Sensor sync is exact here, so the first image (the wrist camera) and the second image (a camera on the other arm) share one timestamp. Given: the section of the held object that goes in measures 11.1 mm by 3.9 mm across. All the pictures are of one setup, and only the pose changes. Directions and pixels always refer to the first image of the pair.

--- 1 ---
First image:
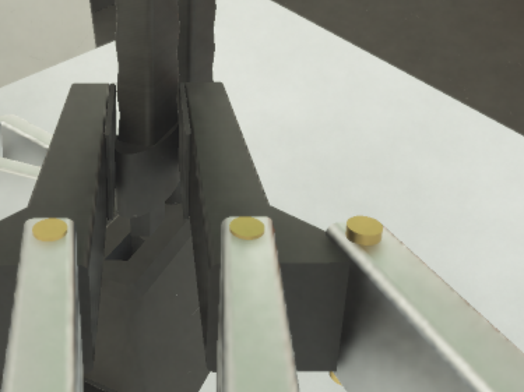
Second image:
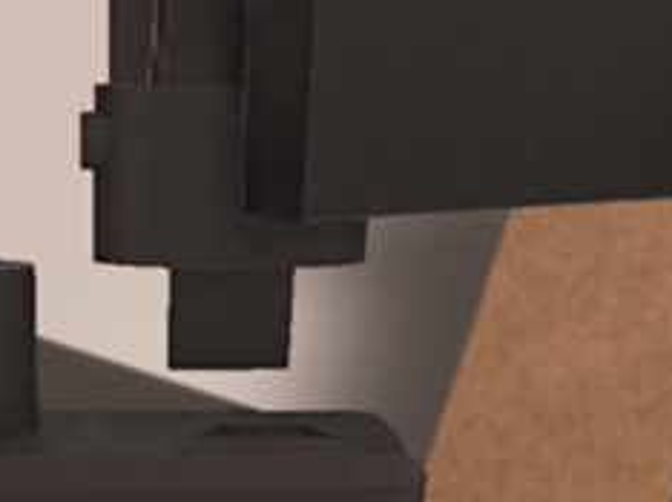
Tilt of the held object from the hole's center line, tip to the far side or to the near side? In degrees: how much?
0°
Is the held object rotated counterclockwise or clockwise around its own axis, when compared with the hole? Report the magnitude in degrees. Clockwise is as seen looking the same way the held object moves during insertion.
2° counterclockwise
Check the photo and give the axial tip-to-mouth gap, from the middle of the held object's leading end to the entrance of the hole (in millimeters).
4.9

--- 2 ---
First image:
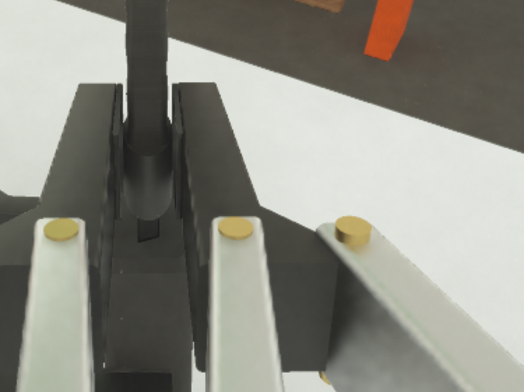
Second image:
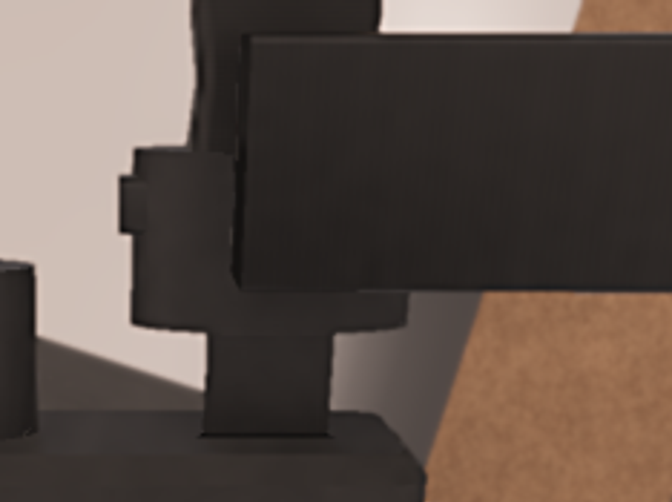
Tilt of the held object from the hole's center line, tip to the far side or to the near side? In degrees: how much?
0°
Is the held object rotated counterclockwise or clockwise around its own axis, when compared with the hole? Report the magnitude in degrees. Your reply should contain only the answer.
0°
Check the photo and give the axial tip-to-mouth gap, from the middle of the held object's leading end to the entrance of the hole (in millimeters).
0.2

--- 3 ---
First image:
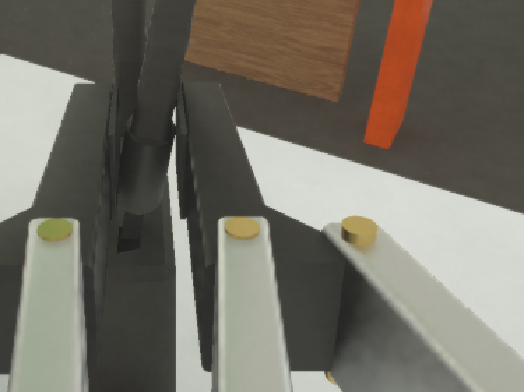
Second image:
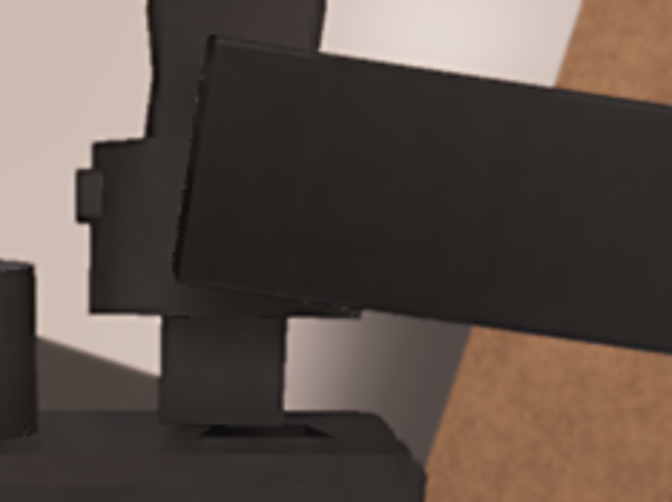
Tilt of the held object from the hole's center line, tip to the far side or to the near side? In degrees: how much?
1° to the far side
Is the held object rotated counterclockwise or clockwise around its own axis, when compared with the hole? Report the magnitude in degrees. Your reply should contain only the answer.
4° clockwise
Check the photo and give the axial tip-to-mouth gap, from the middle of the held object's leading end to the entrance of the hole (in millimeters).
0.5
